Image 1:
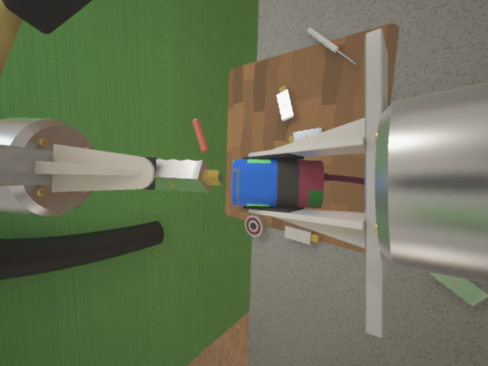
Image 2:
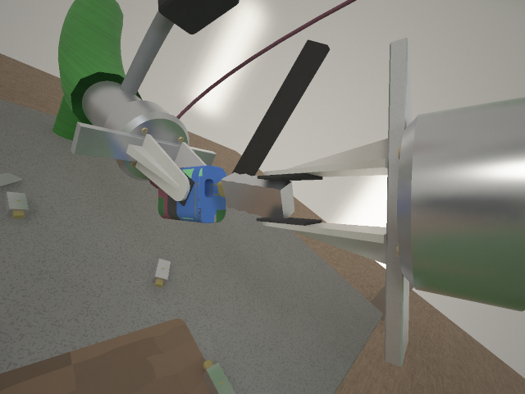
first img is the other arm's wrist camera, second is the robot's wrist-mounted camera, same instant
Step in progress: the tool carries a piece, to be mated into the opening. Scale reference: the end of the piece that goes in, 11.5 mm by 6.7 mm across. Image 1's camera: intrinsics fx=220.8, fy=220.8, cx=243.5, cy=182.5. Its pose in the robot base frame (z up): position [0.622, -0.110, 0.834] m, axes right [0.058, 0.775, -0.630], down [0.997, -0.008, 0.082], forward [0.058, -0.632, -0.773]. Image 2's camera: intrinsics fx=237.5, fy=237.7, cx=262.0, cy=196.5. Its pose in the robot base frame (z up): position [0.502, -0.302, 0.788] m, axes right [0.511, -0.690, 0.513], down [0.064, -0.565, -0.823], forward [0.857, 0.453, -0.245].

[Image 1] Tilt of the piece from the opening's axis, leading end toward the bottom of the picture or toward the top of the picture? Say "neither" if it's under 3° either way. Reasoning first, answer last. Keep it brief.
Leading end at [220, 178]
30 mm back along its center line: [176, 176]
If it were straight, that would be at [173, 177]
The difference has a component of 1.1 px toward the top of the picture
At about 1.58 px/mm, that's 1.1 / 1.58 = 0.7 mm
Its tail end leans asin(0.7 / 30) = 1° that way, so its leading end points toward the bottom of the picture
Answer: neither

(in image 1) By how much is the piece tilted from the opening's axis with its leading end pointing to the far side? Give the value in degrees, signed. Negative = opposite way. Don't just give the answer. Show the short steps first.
Leading end at [220, 178]
30 mm back along its center line: [176, 176]
If it were straight, that would be at [173, 177]
The difference has a component of 2.8 px to the far side
At about 0.65 px/mm, that's 2.8 / 0.65 = 4.3 mm
Its tail end leans asin(4.3 / 30) = 8° that way, so its leading end points to the near side
Answer: -8

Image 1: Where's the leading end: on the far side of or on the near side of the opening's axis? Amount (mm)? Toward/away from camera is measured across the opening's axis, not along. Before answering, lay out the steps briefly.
Image 1: leading end at [220, 178], opening at [236, 175]
Image 2: leading end at [220, 188], opening at [209, 188]
Let g be the gap along the axis, d the offset away from image 1's camera, and s the offset downward in image 1
s ≈ 2.1 mm
In image 1 it looks 9.2 mm out along the axis: 0.99 g - 0.13 d = 9.2
In image 2 it looks 0.0 mm across the axis (down is positive): 1.0 d + 0.06 s = 0.0
Solving: g = 9.3 mm, d = -0.1 mm
Answer: near side, 0.1 mm

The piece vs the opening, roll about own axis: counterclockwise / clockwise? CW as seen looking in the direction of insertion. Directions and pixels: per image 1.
counterclockwise

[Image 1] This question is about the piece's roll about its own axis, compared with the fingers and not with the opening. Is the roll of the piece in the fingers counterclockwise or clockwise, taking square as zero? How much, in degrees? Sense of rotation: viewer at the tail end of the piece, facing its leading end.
counterclockwise, 26°
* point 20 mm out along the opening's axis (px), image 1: [203, 174]
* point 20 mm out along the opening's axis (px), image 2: [230, 188]
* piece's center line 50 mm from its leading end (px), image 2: [282, 200]
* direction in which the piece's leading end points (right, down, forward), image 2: [-0.79, -0.16, 0.59]
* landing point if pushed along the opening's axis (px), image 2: [211, 188]
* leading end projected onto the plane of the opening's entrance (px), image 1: [235, 178]

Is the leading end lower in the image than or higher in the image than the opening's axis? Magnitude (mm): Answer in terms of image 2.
0.0 mm

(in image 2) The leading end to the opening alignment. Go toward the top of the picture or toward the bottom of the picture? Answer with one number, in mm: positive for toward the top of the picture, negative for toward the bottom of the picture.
0.0
